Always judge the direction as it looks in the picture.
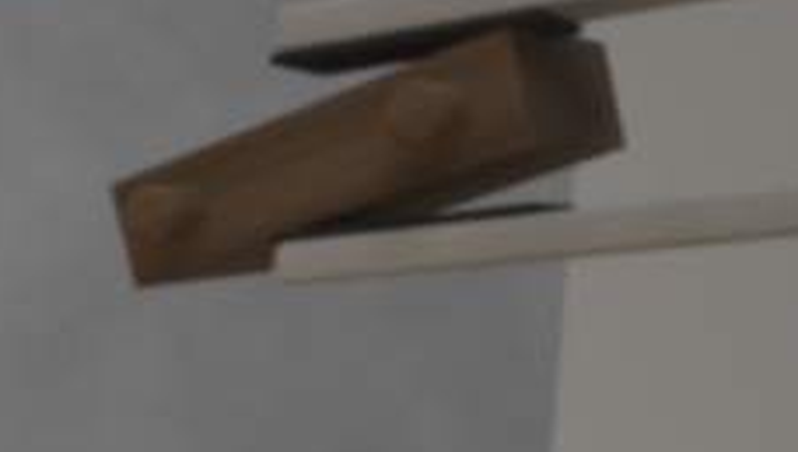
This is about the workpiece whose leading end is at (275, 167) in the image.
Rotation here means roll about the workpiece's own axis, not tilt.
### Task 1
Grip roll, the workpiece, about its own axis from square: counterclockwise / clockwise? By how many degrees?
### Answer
counterclockwise, 13°

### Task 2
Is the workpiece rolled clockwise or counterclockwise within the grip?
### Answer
counterclockwise
